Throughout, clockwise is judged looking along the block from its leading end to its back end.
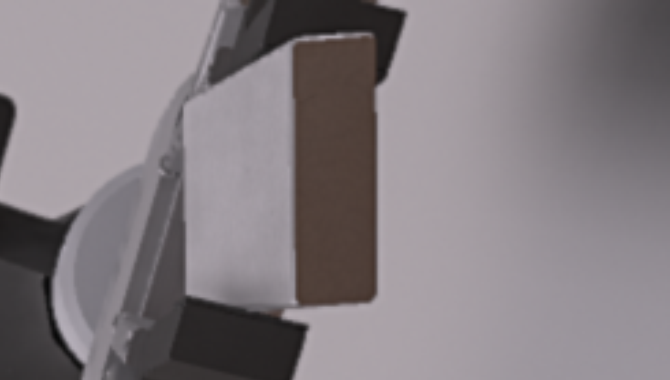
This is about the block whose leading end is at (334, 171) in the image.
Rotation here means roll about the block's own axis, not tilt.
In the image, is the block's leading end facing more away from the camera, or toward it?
toward

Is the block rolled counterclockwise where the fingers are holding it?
yes
